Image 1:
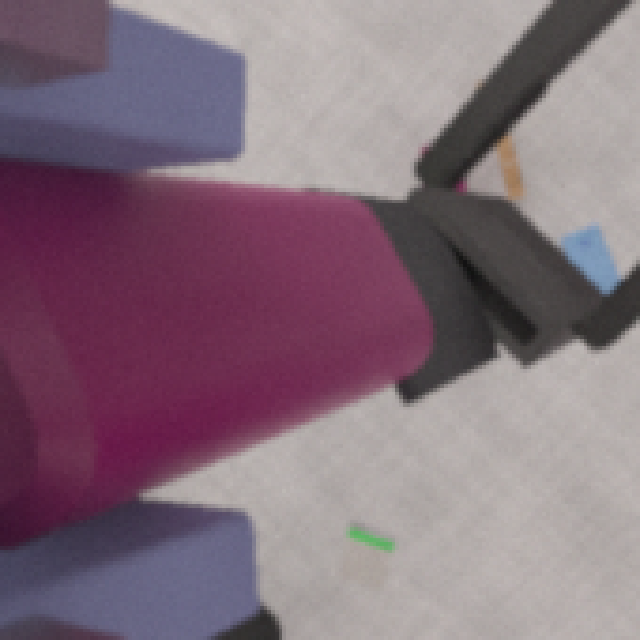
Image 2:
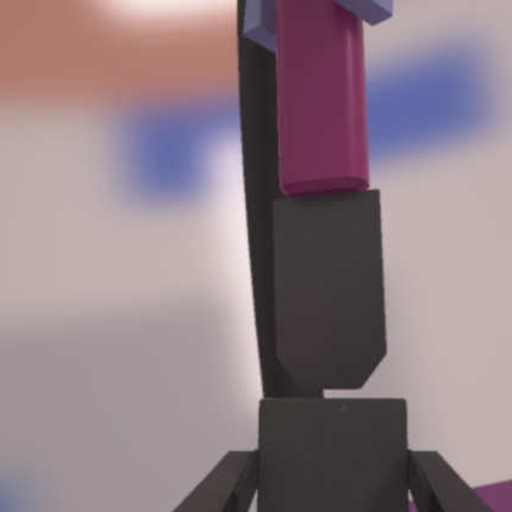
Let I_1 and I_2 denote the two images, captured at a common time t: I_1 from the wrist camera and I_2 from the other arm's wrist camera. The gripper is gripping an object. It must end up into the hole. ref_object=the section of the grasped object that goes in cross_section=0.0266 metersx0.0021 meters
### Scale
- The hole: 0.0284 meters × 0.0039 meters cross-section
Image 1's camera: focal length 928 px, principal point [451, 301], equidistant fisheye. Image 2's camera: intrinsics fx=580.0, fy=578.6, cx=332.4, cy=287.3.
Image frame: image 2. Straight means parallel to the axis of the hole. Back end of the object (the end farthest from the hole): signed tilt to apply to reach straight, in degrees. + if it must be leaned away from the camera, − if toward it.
3°
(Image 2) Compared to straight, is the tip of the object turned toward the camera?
No
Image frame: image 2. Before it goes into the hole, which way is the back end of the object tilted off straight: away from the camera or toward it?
The back end is tilted 3° toward the camera.
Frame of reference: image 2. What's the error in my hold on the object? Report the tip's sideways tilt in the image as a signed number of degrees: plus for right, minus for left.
2°
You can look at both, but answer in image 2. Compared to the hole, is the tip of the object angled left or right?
Right.
